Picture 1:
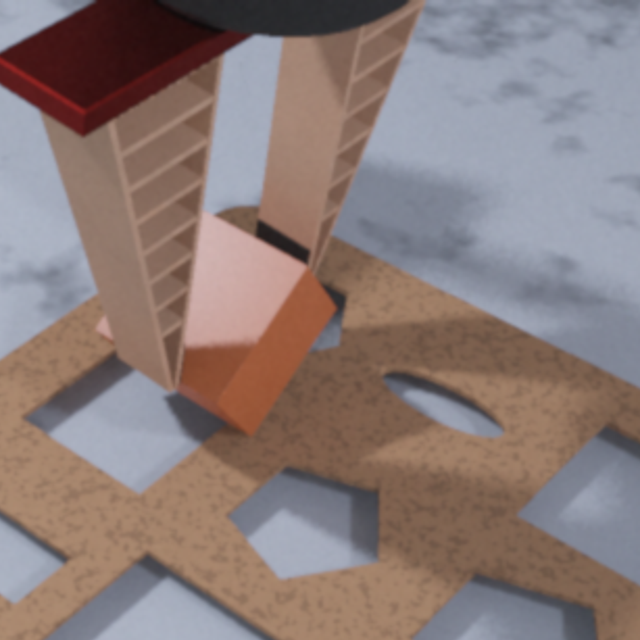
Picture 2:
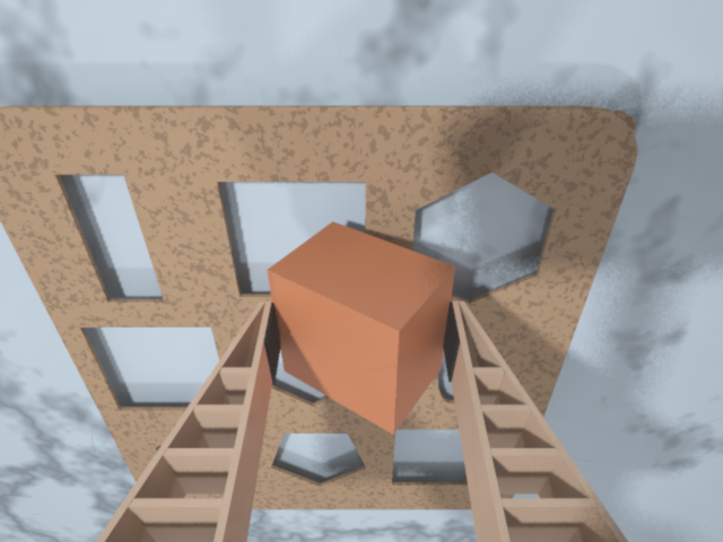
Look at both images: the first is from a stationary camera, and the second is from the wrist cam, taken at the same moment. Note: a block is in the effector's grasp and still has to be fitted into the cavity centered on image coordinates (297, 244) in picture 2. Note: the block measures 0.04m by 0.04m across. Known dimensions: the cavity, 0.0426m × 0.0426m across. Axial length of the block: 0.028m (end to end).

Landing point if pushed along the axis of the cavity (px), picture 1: (233, 375)
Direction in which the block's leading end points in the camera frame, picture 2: [0.57, -0.52, 0.64]
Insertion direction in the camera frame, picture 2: [0.00, -0.60, 0.80]
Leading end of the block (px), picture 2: (388, 296)
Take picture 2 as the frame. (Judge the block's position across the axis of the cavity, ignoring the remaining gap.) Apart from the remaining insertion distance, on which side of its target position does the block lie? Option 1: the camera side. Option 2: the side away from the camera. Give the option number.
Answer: 2
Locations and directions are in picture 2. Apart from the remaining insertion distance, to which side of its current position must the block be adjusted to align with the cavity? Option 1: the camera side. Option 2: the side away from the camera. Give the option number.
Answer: 1
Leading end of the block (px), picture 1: (234, 337)
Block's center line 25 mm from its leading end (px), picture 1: (203, 303)
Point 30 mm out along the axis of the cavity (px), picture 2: (284, 306)
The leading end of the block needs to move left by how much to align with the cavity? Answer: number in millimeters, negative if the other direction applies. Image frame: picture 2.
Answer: 29
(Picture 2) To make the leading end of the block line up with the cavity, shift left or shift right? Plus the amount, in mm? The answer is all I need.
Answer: Left, 29 mm
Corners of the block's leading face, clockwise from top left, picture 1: (218, 243), (336, 308), (251, 436), (136, 366)
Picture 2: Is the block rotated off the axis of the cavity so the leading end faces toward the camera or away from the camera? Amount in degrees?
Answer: Toward, 5.2°
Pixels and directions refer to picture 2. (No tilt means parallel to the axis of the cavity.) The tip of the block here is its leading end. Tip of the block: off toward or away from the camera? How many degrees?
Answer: Toward, 5.2°
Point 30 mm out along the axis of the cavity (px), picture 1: (132, 323)
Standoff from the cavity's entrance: 13 mm
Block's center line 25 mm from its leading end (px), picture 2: (339, 346)
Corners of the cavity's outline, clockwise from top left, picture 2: (216, 181), (365, 181), (364, 297), (239, 297)
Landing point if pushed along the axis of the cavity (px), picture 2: (386, 270)
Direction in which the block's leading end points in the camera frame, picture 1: [0.35, 0.25, 0.90]
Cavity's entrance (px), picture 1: (134, 411)
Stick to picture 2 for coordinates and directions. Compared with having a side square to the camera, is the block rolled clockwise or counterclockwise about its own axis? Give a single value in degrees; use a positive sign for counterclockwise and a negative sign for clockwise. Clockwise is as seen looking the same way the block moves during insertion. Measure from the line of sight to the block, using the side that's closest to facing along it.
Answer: 30.6
